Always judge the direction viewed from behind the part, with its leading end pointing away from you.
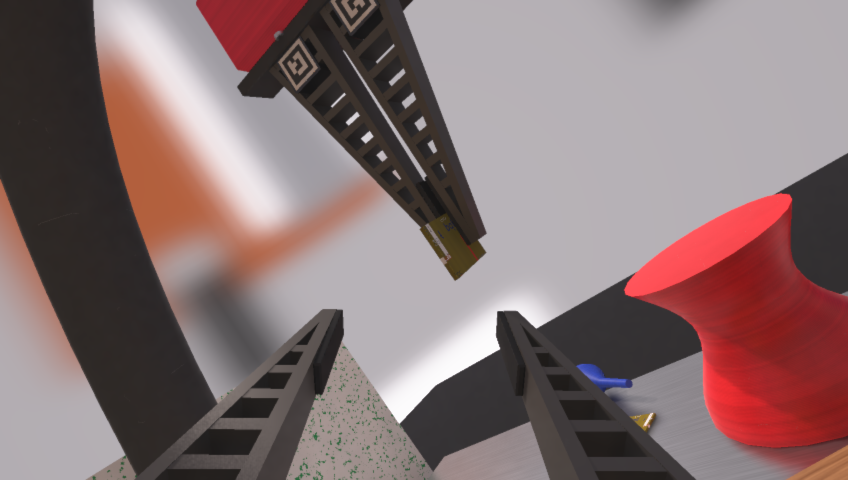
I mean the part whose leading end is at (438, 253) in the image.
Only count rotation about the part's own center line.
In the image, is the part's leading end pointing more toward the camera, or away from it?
toward
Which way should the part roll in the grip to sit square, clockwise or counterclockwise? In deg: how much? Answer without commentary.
1 deg counterclockwise
